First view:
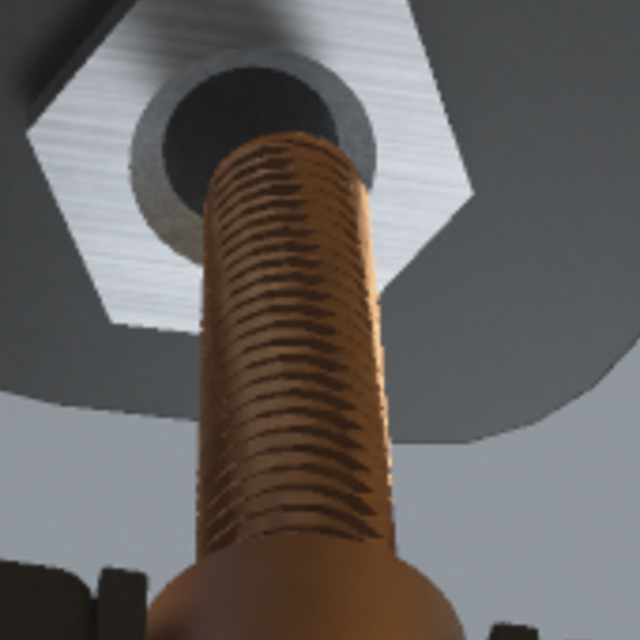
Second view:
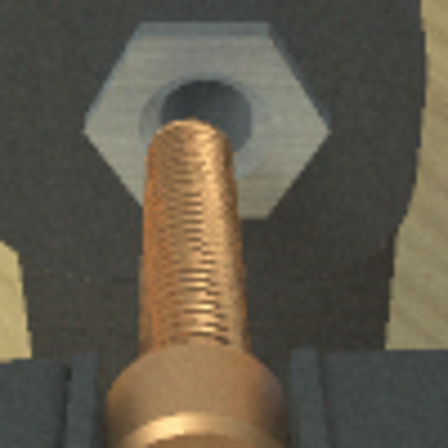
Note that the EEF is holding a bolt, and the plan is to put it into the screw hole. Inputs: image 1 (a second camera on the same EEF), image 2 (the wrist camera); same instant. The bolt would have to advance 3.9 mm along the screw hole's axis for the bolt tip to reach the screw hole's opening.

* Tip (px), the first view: (286, 201)
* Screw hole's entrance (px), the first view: (253, 164)
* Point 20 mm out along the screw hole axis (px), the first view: (288, 363)
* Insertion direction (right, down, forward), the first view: [-0.08, -0.55, 0.83]
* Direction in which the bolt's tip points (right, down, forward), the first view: [-0.01, -0.60, 0.80]
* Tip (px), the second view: (189, 156)
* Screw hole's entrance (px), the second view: (206, 131)
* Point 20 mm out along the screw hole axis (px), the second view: (197, 272)
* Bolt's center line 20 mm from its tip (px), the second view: (193, 288)
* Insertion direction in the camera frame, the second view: [0.05, -0.66, 0.75]
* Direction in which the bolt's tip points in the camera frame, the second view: [-0.01, -0.60, 0.80]
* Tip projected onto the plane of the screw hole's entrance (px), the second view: (191, 132)
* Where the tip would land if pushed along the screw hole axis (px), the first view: (279, 166)
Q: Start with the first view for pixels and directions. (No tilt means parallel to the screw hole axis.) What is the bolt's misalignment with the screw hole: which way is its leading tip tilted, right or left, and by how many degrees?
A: Right, 5 degrees
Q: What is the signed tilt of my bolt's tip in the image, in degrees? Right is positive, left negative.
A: 5°
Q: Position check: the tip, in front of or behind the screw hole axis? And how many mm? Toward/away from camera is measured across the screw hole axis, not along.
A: 0 mm
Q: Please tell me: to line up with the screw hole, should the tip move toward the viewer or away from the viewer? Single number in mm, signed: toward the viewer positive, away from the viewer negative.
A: 0
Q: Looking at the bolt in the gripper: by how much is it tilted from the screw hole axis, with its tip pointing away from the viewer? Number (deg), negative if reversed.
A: -3
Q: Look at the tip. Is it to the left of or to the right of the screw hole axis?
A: Right
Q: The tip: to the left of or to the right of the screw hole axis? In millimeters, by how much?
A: 1 mm right
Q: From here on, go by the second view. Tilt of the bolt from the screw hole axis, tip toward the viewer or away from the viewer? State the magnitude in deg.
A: 5 degrees away
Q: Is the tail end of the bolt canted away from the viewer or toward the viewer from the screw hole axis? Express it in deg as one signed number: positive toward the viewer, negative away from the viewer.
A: 5
